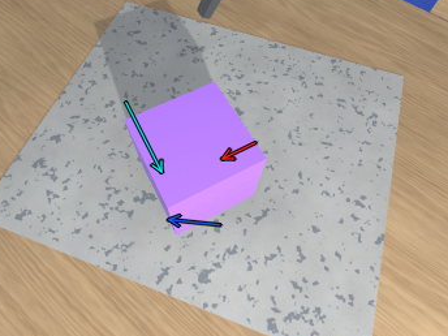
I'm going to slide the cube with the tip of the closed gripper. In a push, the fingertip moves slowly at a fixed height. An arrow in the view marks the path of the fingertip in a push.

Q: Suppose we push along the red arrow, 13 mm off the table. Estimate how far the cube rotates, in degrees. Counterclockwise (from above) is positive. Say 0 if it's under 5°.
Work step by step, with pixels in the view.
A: The push goes from (255, 142) to (222, 158).
In the view, it goes mostly left.
The center of mass is at (194, 161). Projected to the push's height, it's at (195, 171).
The push's line passes through the center of mass.
Pushing left, through the center of mass, slides it with almost no turn.
Answer: 0
